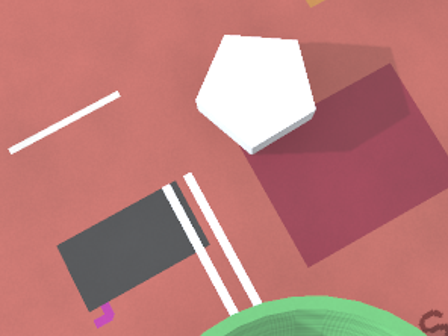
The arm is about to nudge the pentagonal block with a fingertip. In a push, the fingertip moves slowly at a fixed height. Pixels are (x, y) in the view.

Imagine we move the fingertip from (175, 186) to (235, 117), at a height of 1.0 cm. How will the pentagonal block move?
It slides along with almost no turn.
